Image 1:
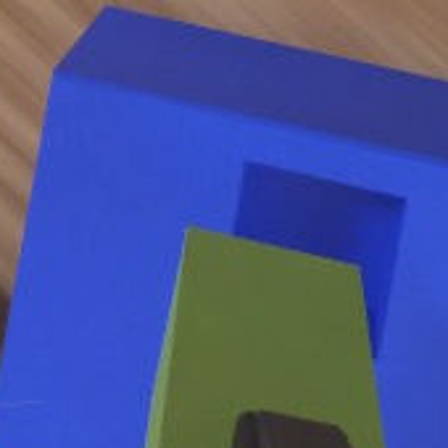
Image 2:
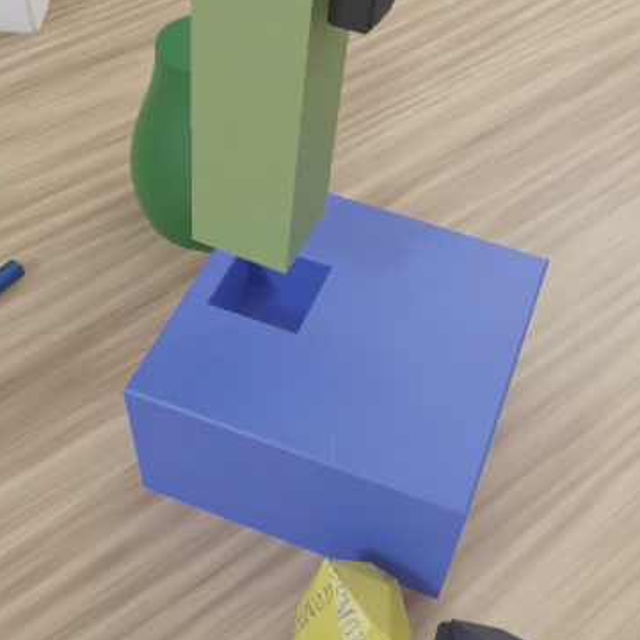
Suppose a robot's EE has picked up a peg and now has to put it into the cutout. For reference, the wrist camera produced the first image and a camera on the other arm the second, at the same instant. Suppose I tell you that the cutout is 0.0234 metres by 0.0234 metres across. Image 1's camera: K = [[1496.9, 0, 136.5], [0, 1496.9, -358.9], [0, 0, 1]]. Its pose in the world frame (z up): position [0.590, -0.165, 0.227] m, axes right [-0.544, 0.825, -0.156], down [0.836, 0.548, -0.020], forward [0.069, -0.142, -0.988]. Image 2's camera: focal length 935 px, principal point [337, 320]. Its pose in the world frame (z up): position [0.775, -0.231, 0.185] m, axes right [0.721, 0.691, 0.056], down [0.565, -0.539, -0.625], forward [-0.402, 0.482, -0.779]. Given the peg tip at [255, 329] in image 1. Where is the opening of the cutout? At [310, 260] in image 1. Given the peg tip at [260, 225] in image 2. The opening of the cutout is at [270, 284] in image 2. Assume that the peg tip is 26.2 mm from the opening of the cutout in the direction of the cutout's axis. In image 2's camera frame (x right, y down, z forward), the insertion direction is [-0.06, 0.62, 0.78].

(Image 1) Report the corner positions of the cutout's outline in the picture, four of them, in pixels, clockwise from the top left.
[244, 161], [406, 199], [377, 360], [216, 319]
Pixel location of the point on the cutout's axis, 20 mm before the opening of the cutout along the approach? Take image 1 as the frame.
[304, 319]
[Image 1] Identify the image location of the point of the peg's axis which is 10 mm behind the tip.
[254, 369]
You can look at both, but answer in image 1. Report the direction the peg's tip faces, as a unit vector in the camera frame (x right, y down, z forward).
[0.09, -0.02, 1.00]
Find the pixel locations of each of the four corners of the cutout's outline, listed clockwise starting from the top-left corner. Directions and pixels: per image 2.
[246, 238], [331, 265], [296, 333], [207, 302]
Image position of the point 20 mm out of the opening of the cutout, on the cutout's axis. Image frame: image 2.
[270, 227]
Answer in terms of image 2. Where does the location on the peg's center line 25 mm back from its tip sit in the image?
[266, 133]
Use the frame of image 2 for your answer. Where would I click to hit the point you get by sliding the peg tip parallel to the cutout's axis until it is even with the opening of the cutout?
[261, 301]
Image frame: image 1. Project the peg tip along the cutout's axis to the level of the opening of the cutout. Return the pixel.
[269, 250]
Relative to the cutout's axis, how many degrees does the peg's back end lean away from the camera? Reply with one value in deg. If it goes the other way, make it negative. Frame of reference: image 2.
3.4
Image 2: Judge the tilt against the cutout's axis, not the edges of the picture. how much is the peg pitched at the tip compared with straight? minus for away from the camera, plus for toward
+3.4°
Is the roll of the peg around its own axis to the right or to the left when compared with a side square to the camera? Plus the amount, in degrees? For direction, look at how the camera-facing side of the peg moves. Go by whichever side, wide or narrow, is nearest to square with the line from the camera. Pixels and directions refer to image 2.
left, 22.6°
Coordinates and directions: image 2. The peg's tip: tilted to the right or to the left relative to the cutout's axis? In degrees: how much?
left, 3.2°
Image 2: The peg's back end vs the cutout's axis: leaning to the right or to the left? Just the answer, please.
right
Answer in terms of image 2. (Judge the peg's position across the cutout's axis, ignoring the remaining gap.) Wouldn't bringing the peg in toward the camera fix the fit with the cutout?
No
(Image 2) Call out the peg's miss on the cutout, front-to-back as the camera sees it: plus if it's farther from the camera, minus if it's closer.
-5.5 mm
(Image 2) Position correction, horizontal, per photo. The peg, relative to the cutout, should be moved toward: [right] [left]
Right
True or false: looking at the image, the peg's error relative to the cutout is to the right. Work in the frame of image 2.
False
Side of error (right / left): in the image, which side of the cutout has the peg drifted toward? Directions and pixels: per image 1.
Left
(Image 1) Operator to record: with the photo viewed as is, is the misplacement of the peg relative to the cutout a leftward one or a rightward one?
Leftward
